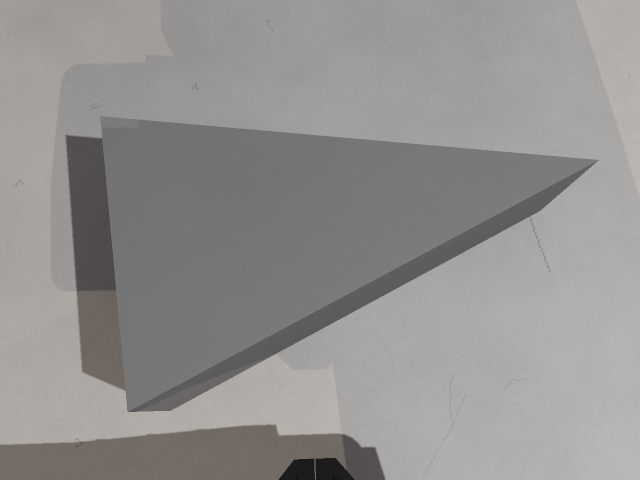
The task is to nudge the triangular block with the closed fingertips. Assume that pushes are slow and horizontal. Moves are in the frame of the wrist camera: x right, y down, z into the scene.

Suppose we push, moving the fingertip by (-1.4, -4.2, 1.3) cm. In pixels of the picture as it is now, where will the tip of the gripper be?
(251, 251)

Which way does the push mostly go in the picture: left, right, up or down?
up

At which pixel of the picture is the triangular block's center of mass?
(285, 241)

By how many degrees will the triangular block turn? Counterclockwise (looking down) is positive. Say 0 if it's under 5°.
-21

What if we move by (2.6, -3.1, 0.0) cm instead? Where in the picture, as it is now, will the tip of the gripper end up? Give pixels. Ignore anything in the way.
(450, 311)
